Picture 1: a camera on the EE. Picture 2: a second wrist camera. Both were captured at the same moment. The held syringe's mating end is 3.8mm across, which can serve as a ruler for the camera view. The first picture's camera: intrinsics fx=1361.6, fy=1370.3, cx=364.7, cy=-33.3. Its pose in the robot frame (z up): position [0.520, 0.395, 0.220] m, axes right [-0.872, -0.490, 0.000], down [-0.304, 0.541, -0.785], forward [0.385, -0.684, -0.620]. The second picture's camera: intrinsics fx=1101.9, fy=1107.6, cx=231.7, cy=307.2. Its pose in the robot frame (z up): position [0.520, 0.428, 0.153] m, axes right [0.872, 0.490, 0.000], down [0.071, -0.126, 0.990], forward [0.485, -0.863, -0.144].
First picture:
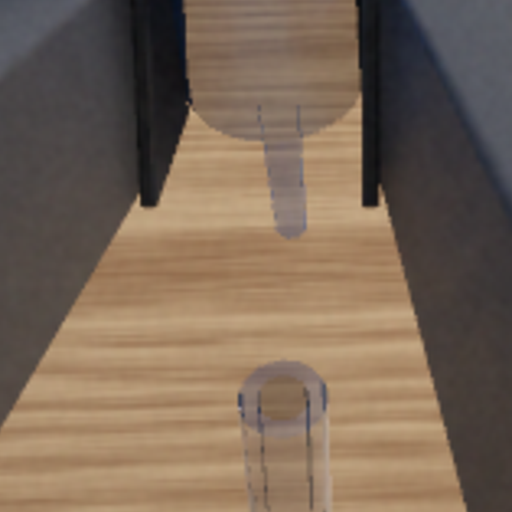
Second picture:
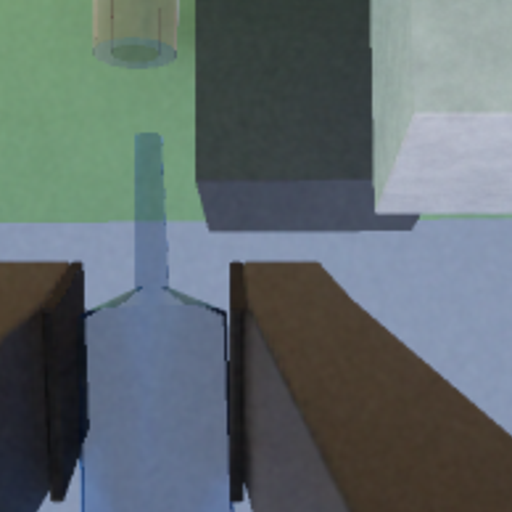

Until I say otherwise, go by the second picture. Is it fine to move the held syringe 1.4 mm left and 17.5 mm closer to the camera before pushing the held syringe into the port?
No. Swing the held syringe's rear end 2° left, pivoting on its tip. Then make that move, and push it straight in.
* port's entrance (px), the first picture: x=283, y=398
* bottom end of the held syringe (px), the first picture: x=291, y=226
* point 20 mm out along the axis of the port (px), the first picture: x=273, y=251
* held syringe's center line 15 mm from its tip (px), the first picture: x=279, y=117
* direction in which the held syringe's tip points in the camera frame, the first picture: [0.04, 0.78, 0.62]
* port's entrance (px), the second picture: x=135, y=53
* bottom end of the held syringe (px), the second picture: x=147, y=136
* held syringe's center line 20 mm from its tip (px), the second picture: x=152, y=315
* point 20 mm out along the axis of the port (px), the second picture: x=132, y=259
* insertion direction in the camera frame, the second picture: [0.00, -0.99, 0.14]
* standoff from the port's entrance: 2.8 mm
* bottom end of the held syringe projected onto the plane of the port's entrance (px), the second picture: x=148, y=112
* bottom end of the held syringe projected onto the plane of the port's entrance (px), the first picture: x=292, y=245

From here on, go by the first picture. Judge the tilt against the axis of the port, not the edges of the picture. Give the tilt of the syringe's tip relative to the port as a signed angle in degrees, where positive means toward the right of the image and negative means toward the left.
+2°

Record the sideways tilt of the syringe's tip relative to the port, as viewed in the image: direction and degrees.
Right, 2°

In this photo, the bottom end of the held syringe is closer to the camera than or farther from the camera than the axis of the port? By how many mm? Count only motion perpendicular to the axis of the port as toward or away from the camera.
17.4 mm farther

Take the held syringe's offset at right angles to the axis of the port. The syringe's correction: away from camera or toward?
Toward the camera.
